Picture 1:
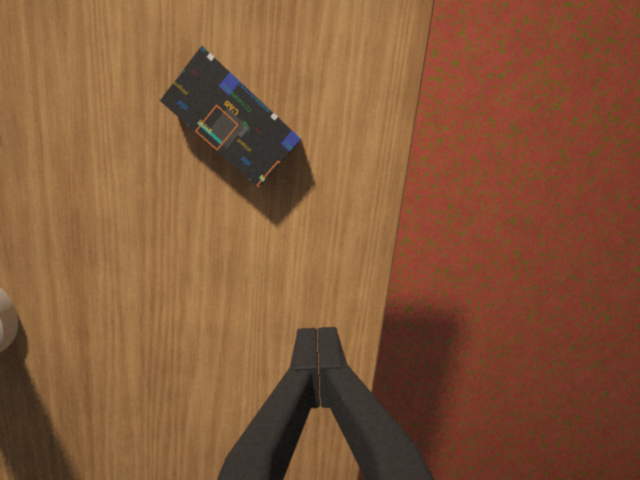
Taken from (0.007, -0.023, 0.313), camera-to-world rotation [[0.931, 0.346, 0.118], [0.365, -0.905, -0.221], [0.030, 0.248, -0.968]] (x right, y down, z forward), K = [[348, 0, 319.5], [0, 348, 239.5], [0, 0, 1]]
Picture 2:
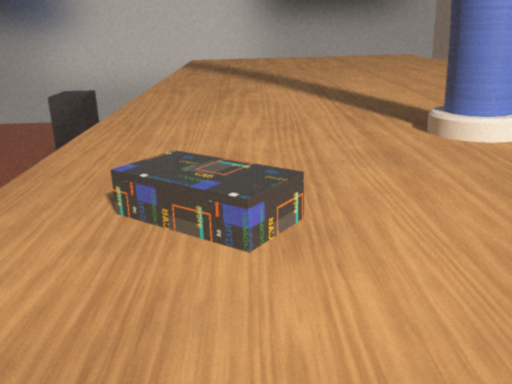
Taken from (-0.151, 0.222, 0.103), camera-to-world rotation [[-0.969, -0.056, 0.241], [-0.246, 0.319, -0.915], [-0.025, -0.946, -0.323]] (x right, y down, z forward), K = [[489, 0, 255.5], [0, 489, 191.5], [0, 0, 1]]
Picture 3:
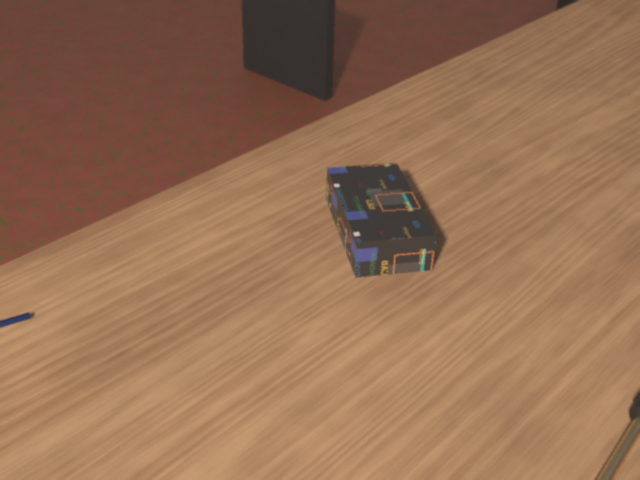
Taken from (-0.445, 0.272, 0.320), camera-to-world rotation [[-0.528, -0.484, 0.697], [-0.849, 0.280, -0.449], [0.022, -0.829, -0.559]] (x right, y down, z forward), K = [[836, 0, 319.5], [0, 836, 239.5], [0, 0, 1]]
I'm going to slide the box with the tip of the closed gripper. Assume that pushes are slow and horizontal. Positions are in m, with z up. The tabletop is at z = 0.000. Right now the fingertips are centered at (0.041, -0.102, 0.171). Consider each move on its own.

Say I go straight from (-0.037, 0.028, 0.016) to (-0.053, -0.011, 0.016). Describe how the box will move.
It slides along with almost no turn.

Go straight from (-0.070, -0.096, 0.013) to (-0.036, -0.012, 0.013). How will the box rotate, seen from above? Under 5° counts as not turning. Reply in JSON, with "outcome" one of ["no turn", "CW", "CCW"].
{"outcome": "CCW"}

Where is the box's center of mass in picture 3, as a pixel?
(377, 216)

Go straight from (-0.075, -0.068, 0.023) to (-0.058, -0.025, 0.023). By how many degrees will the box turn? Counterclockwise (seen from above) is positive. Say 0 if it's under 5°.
0

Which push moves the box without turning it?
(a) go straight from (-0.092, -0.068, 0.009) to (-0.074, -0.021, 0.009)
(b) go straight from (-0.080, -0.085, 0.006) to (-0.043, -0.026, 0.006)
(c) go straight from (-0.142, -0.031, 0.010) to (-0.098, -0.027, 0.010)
(c)

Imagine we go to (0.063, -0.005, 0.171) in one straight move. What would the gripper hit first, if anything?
Nothing
